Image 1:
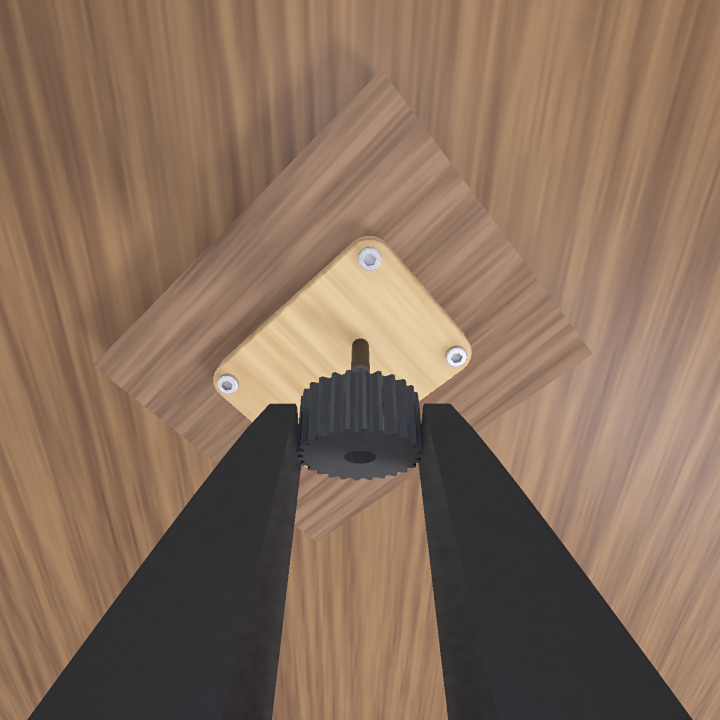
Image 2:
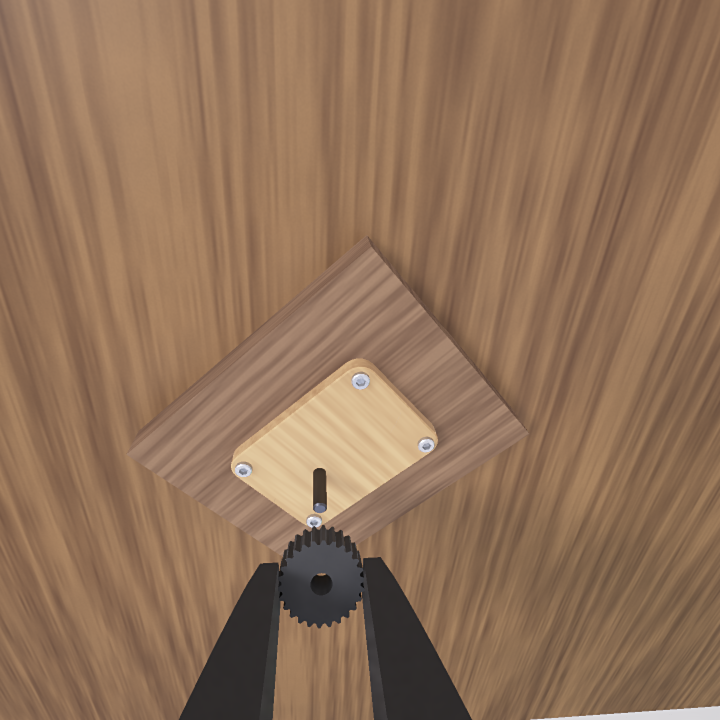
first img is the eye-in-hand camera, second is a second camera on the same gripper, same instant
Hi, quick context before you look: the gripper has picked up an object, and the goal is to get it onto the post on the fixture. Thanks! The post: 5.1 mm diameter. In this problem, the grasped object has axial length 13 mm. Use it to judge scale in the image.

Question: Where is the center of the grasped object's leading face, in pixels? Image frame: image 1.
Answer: (359, 402)
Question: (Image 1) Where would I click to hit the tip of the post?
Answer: (360, 374)
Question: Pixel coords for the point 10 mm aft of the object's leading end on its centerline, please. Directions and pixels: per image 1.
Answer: (360, 444)
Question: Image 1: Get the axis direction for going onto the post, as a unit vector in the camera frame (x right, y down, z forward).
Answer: [0.00, -0.43, 0.90]
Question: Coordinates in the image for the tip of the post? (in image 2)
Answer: (320, 509)
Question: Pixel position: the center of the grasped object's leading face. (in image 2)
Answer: (321, 565)
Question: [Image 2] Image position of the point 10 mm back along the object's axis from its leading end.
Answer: (321, 579)
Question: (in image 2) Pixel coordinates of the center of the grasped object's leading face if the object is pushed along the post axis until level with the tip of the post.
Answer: (320, 516)
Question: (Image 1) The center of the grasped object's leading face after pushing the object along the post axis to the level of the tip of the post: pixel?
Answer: (359, 362)
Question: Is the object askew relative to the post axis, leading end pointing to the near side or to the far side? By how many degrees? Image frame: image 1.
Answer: 30 degrees to the near side
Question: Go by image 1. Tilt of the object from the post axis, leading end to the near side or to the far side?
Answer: Near side
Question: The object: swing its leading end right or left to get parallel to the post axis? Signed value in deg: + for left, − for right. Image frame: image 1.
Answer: 0
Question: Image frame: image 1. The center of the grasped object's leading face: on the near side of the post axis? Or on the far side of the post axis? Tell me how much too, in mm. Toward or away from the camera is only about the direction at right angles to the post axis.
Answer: 3.6 mm to the near side
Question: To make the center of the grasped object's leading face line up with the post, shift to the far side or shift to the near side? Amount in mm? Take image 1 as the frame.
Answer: 3.6 mm to the far side
